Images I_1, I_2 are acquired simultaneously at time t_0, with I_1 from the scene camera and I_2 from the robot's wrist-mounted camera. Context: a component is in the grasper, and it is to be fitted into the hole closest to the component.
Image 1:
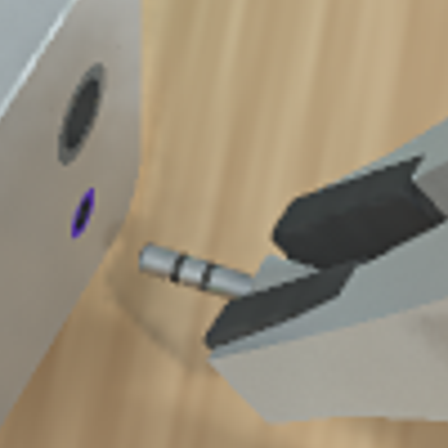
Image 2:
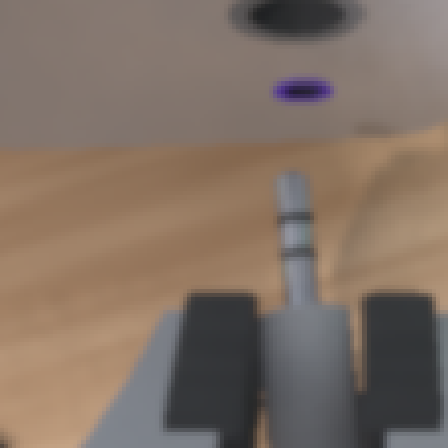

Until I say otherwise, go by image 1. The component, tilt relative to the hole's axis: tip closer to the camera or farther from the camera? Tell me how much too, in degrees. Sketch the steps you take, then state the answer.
Tip at [141, 256]
10 mm back along its center line: [224, 282]
If it were straight, that would be at [222, 285]
The difference has a component of 1.0 px farther from the camera
At about 2.2 px/mm, that's 1.0 / 2.2 = 0.5 mm
Its tail end leans asin(0.5 / 10) = 3° that way, so its tip points closer to the camera
Final answer: 3° closer
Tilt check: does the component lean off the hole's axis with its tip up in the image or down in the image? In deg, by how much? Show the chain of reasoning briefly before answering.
Tip at [141, 256]
10 mm back along its center line: [224, 282]
If it were straight, that would be at [222, 285]
The difference has a component of 3.9 px up in the image
At about 8.93 px/mm, that's 3.9 / 8.93 = 0.4 mm
Its tail end leans asin(0.4 / 10) = 2° that way, so its tip points down in the image
Final answer: 2° down
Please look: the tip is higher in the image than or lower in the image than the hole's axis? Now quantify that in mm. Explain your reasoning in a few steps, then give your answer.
Tip at [141, 256], hole at [82, 213]
Gap along the axis ≈ 8.0 mm
Pushed straight in, it lands at [77, 232]
Its miss has a component of 19.7 px down in the image
Scale that way ≈ 8.88 px/mm
Offset = 19.7 / 8.88 = 2.2 mm
Final answer: 2.2 mm lower
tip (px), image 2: [291, 175]
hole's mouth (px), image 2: [303, 90]
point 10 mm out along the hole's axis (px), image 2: [305, 188]
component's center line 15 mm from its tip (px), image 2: [304, 326]
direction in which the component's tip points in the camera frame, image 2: [-0.10, -0.96, 0.27]
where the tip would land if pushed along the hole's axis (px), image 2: [289, 98]
